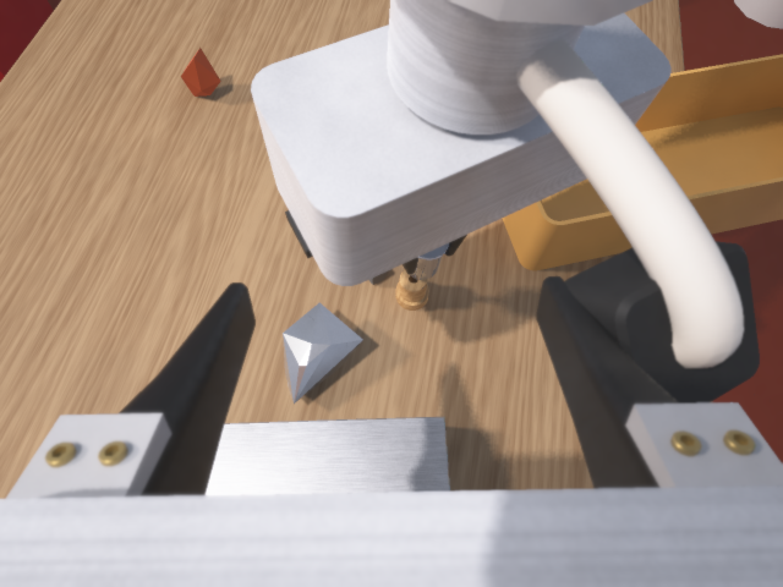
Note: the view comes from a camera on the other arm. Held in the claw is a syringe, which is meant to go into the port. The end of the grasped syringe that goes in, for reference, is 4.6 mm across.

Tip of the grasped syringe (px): [418, 277]
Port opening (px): [413, 278]
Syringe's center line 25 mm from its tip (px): [422, 257]
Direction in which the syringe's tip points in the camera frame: [-0.05, 0.38, 0.92]
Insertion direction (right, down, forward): [0.00, 0.43, 0.90]
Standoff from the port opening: 2.4 mm
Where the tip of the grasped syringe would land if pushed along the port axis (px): [417, 279]
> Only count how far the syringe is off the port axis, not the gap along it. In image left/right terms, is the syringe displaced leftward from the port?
No
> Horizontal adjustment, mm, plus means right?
-2.4 mm
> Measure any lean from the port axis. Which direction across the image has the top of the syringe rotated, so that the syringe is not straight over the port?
Right
